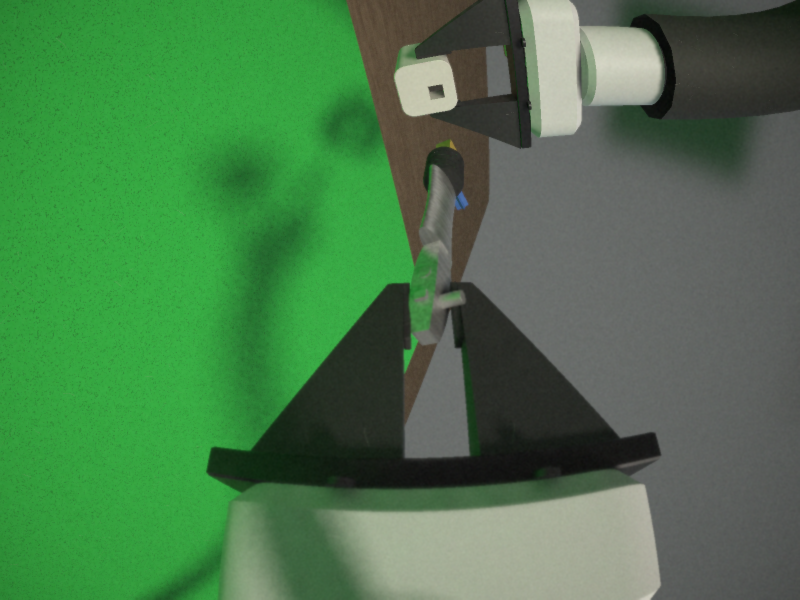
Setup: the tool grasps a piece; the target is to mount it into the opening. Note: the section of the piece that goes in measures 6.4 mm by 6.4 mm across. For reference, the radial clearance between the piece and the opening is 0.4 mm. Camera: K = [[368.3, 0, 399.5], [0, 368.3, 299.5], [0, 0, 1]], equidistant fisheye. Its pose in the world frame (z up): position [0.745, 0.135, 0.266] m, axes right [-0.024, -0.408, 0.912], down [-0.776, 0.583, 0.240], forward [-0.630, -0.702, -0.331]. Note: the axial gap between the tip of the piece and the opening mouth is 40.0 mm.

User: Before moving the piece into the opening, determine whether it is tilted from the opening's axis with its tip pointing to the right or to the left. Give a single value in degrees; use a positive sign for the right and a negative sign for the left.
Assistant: 7
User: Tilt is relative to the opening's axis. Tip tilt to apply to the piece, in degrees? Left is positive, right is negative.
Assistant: +7°
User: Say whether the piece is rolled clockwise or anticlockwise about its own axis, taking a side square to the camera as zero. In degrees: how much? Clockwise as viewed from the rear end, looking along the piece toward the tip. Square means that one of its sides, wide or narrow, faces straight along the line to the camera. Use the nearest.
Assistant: anticlockwise, 31°
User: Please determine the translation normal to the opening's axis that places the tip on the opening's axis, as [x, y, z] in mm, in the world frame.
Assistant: [11.5, 3.0, -1.5]
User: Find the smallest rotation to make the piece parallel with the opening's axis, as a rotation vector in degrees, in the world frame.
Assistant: [6, 2, -1]
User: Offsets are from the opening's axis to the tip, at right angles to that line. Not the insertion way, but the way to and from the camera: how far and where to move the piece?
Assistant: 12 mm closer to the camera
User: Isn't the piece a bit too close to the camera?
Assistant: No
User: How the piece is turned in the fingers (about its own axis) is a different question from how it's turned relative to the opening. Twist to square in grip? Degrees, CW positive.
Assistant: +28°
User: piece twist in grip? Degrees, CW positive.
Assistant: -28°
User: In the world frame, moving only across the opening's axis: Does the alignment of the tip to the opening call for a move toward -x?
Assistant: no
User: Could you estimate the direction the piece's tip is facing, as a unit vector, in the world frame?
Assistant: [0.21, -0.94, -0.26]
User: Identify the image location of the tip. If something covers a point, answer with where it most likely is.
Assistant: (446, 147)
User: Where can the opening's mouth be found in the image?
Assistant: (436, 92)
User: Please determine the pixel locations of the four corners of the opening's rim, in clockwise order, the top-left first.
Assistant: (427, 86), (442, 84), (445, 97), (430, 100)
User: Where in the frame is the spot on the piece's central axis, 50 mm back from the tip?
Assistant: (439, 222)
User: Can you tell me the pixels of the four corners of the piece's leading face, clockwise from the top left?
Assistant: (436, 143), (450, 138), (457, 151), (443, 156)
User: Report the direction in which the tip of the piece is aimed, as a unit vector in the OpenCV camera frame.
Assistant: [0.14, -0.78, 0.62]
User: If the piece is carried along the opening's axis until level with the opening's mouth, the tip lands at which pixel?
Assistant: (441, 113)
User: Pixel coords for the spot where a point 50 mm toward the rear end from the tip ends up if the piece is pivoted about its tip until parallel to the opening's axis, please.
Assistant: (457, 219)
